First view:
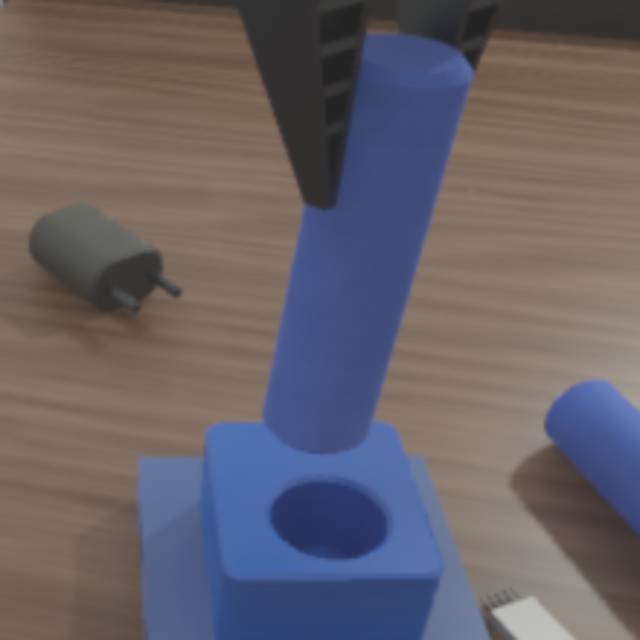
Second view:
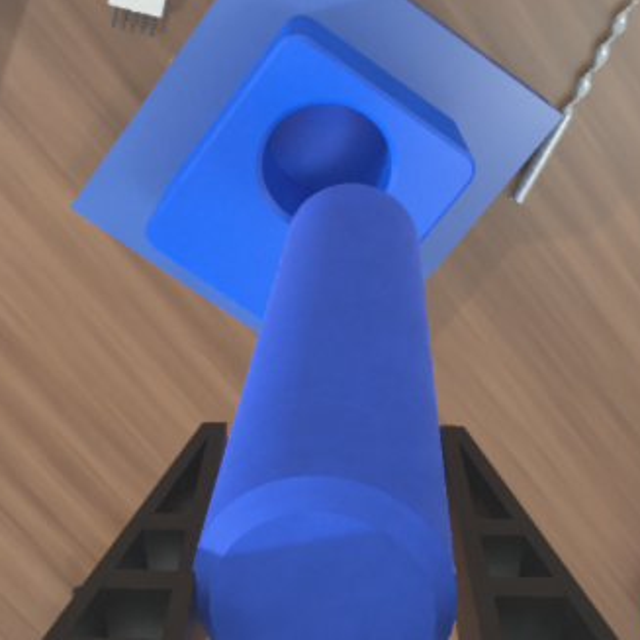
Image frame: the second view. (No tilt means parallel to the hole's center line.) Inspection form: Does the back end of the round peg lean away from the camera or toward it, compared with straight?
The back end leans 2° toward the camera.

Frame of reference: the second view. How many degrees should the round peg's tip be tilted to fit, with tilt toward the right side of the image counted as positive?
-3°

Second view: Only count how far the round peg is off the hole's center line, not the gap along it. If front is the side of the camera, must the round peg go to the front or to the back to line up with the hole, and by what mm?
To the front, 5.0 mm.

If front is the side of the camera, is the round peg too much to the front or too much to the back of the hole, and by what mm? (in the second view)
Too much to the back, 5.0 mm.

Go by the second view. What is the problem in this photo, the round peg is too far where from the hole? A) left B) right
B

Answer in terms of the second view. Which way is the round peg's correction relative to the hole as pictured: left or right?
Left
